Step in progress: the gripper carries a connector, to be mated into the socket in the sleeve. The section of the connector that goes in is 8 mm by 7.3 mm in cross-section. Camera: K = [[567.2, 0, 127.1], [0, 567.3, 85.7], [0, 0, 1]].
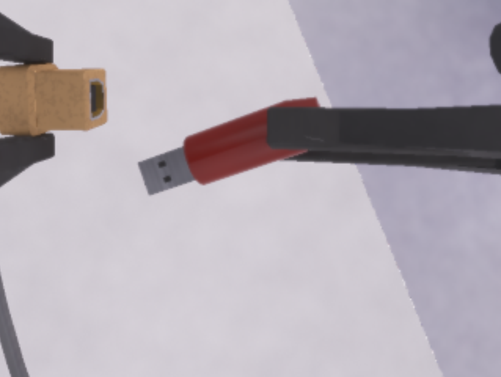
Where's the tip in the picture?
(147, 177)
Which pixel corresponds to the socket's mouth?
(97, 98)
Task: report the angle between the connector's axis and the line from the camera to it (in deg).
69
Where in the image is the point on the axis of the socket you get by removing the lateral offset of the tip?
(145, 98)
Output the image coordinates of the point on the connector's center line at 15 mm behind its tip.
(206, 156)
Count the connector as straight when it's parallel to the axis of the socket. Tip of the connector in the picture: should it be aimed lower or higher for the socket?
higher
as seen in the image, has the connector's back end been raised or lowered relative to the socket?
it's been raised.
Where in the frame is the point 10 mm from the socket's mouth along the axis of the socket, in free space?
(136, 98)
